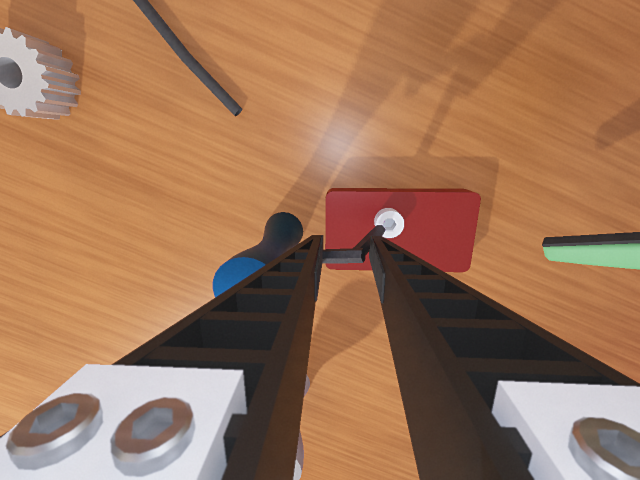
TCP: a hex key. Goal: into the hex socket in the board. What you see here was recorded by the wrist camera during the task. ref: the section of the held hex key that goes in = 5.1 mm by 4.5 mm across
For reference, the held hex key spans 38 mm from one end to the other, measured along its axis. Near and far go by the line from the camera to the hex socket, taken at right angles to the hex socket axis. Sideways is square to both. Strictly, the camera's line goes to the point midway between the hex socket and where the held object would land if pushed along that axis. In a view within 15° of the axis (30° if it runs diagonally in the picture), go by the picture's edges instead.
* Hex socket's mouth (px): [390, 224]
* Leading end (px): [380, 229]
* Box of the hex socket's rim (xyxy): [383, 218, 396, 230]
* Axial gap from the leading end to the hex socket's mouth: 2.8 mm
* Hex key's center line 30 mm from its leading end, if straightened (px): [391, 252]
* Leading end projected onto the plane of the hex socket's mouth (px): [379, 228]
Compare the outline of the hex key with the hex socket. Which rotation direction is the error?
Counterclockwise
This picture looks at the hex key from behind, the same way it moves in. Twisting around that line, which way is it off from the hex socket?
Counterclockwise.
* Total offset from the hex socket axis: 4.9 mm
